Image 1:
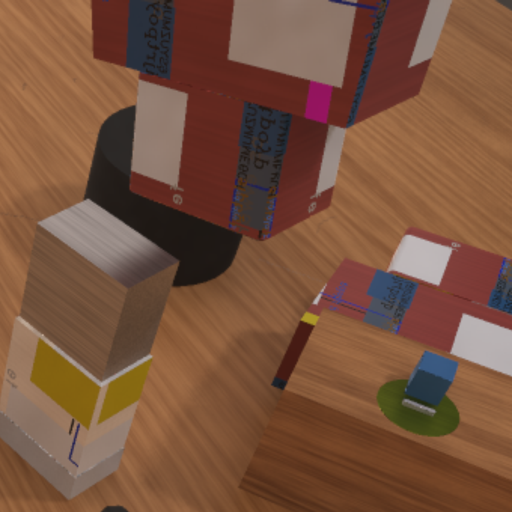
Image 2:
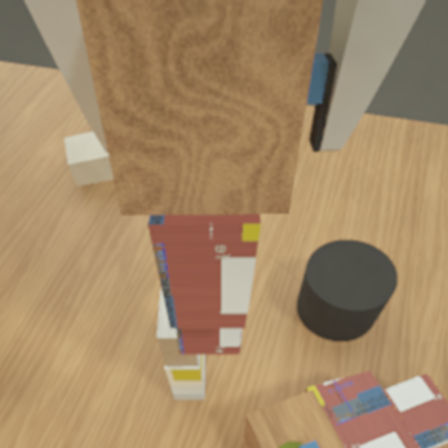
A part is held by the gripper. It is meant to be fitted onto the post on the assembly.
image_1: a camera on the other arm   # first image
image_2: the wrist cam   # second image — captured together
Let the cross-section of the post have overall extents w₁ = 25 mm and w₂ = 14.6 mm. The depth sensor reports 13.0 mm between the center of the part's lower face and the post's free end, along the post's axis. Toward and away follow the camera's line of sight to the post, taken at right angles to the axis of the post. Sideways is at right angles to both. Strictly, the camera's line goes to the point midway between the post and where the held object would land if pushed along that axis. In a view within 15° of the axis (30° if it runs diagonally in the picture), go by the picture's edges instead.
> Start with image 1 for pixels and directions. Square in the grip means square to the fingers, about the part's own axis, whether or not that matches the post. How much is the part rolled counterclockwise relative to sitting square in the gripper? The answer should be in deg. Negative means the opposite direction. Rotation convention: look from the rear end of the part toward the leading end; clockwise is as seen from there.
0

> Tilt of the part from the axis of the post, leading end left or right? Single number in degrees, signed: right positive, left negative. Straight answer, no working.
+9

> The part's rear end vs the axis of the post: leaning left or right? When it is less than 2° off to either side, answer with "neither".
left

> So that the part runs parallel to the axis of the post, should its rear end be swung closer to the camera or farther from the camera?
closer

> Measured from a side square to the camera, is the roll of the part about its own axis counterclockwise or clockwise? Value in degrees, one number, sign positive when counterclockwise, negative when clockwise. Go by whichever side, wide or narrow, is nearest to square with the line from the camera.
-35

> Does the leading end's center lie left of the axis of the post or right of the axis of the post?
right

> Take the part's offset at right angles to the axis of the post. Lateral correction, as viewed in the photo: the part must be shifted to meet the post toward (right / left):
Left
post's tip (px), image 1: (107, 241)
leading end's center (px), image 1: (226, 198)
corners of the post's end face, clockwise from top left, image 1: (37, 222), (88, 198), (179, 261), (127, 288)
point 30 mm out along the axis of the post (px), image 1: (141, 107)
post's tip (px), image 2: (176, 311)
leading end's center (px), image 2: (209, 322)
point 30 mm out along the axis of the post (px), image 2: (166, 259)
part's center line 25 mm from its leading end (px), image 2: (208, 263)
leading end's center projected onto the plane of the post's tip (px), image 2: (211, 340)
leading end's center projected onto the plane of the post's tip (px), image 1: (207, 252)

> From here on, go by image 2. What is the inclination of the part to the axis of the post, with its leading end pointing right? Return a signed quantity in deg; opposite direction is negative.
-3
